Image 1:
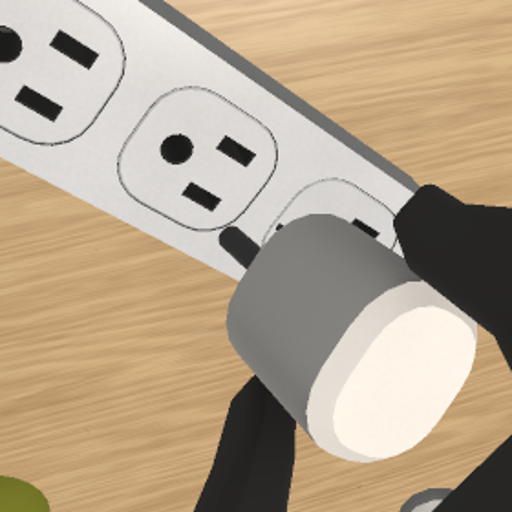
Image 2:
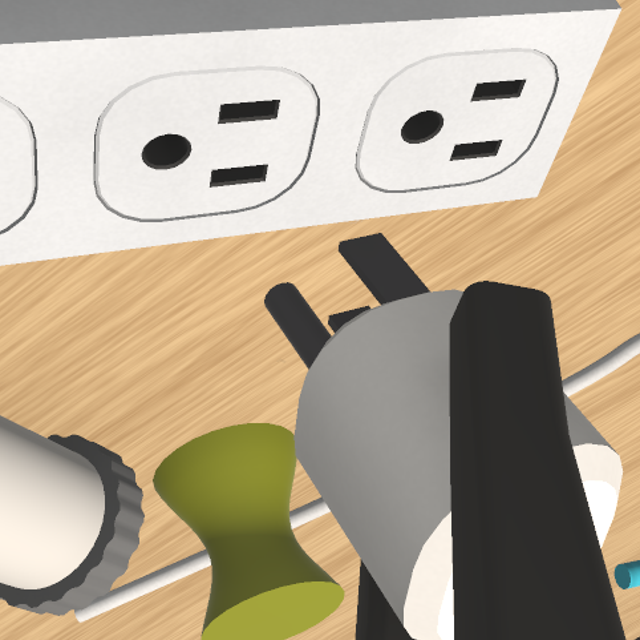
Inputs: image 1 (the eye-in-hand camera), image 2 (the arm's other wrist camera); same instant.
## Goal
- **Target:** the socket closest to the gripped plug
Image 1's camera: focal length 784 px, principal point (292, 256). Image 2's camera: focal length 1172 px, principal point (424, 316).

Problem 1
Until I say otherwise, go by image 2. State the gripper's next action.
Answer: Tilt the gripped plug's rear end 11° left and 9° away from the camera, pivoting on its tip. Move the gripped plug 7 mm left and 5 mm towards the camera. Then slide it straight in.
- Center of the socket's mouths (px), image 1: (199, 163)
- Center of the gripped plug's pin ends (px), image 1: (251, 248)
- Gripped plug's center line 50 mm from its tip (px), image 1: (405, 383)
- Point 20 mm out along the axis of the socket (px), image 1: (217, 207)
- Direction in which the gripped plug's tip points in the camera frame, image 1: [-0.48, -0.40, 0.78]
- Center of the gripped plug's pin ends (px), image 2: (319, 285)
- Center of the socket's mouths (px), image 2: (208, 148)
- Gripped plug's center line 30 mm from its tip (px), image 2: (432, 437)
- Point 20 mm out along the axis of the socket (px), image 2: (247, 257)
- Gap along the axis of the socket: 24 mm
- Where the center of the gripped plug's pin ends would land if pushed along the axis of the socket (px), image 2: (267, 154)
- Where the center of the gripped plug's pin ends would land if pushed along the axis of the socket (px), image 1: (225, 191)
